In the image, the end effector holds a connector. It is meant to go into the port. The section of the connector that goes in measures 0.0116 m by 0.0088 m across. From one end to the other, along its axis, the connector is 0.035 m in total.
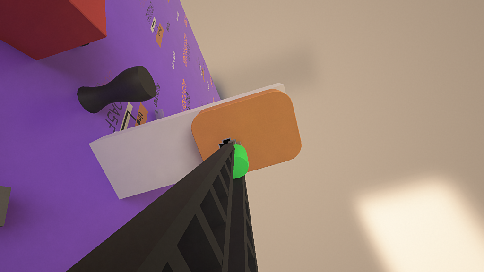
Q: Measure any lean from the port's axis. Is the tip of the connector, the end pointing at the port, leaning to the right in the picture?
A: No
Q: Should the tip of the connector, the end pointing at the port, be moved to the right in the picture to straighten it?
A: Yes
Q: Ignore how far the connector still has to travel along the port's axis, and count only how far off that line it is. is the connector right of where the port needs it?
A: yes
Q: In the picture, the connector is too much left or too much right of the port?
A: Too much right
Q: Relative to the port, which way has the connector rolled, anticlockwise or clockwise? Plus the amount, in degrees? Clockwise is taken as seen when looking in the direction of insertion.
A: Anticlockwise, 2°
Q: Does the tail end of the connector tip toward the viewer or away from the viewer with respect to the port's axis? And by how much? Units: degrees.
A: Toward, 1°
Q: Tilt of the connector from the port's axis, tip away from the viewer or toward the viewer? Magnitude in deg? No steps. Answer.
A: Away, 1°
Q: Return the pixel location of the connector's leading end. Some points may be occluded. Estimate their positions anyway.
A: [233, 147]
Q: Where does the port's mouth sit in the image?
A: [228, 146]
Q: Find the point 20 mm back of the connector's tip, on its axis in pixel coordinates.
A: [234, 157]
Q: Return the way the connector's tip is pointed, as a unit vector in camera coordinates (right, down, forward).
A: [-0.06, -0.29, 0.96]
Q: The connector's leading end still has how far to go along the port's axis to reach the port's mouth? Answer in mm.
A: 1 mm
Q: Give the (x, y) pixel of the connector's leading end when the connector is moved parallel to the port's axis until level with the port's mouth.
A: [234, 146]
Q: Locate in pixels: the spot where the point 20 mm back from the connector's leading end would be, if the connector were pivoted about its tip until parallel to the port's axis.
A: [233, 157]
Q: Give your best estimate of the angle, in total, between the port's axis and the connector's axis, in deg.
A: 2°
